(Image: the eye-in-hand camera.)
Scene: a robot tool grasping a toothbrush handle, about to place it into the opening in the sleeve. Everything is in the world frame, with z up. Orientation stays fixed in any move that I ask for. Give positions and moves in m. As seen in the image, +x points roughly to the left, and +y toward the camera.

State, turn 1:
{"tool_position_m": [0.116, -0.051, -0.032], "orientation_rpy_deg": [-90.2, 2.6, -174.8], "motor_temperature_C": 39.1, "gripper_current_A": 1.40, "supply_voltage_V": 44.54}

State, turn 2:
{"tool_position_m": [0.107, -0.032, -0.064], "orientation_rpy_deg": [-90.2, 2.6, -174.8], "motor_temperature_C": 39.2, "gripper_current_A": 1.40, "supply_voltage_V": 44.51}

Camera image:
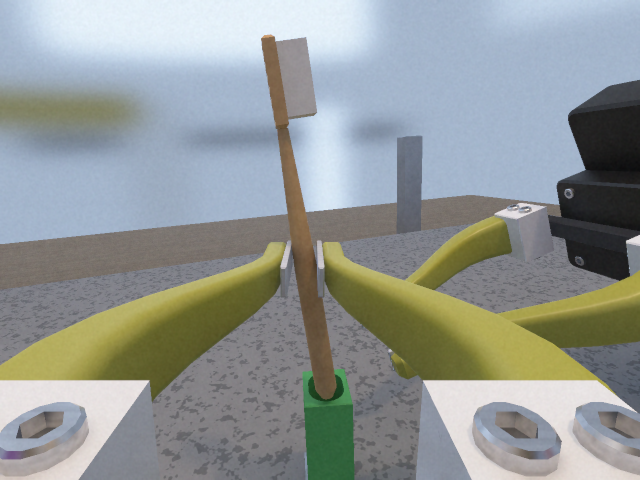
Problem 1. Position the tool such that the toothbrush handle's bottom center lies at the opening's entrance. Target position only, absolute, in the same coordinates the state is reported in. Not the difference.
[0.108, -0.038, -0.065]
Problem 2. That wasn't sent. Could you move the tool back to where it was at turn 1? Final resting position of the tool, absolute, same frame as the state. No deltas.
[0.116, -0.051, -0.032]
